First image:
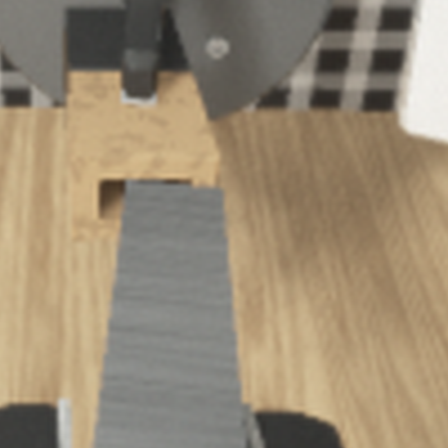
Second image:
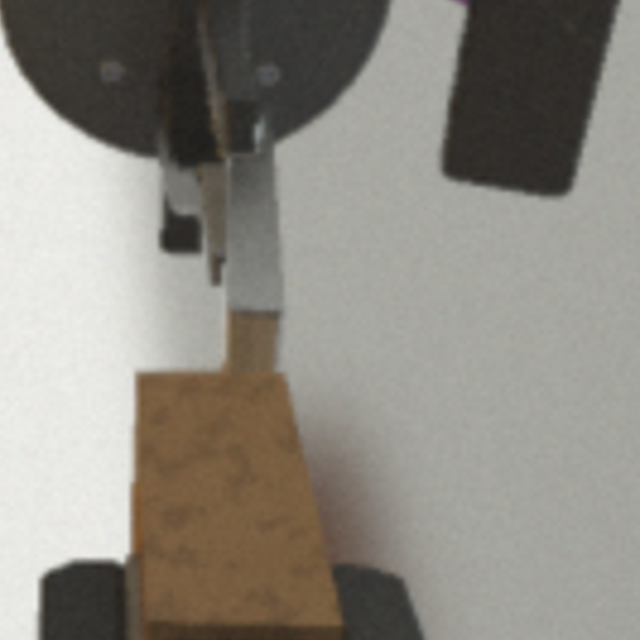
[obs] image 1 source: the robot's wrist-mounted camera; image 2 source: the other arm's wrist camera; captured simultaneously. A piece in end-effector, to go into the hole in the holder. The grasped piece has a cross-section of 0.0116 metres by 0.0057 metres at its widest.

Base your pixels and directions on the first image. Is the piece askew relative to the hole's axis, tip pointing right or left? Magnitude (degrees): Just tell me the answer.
Right, 6 deg
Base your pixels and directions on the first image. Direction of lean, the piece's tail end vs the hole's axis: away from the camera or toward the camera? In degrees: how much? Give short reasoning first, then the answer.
Tip at [173, 203]
30 mm back along its center line: [170, 334]
If it were straight, that would be at [211, 371]
The difference has a component of 39.9 px toward the camera
At about 8.68 px/mm, that's 39.9 / 8.68 = 4.6 mm
Its tail end leans asin(4.6 / 30) = 9° that way, so its tip points away from the camera
Answer: Toward, 9 deg
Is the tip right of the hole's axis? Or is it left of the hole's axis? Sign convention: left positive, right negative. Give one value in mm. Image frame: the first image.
-3.4
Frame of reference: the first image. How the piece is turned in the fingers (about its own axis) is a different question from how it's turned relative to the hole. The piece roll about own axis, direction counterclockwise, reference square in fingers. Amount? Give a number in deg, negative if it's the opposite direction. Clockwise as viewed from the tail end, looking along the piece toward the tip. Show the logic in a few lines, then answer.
Across its tip, its midline runs from [130, 199] to [216, 207]
Square in the fingers, that would run from [130, 200] to [216, 206]
So it's rolled about 1° clockwise
Answer: -1
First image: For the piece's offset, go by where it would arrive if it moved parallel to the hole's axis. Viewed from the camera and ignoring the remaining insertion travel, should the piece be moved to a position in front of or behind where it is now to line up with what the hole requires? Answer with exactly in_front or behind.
behind
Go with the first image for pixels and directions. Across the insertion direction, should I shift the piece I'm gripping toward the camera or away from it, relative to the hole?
I should shift it away from the camera.
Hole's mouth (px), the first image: [145, 200]
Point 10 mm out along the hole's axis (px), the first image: [152, 243]
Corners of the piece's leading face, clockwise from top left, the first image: [131, 182], [217, 189], [215, 224], [129, 216]
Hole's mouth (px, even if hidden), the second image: [203, 449]
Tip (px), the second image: [251, 364]
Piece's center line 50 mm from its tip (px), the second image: [250, 175]
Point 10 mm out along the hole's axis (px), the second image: [195, 377]
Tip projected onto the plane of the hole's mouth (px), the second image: [264, 431]
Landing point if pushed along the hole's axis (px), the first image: [164, 164]
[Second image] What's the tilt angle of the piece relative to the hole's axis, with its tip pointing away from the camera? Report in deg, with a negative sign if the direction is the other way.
-9
